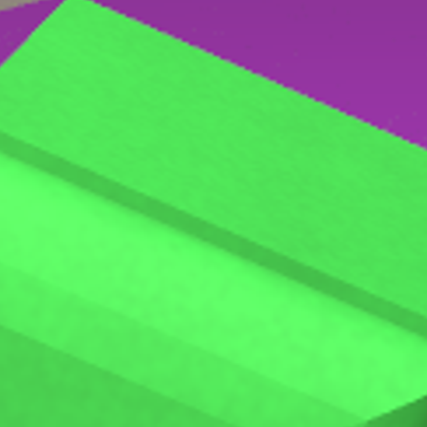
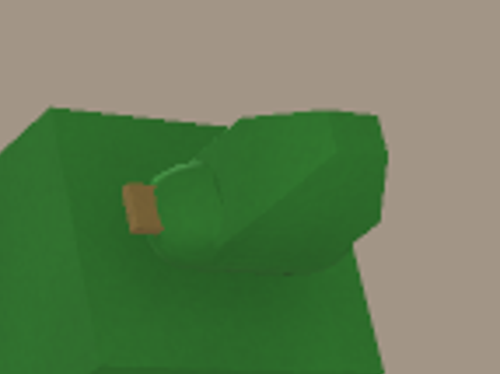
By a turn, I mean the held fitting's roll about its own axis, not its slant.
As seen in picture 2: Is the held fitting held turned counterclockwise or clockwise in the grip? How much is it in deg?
counterclockwise, 24.2°

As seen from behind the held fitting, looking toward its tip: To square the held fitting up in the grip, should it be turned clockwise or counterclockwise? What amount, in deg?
counterclockwise, 24.2°

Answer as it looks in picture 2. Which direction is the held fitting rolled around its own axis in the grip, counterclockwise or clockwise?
counterclockwise
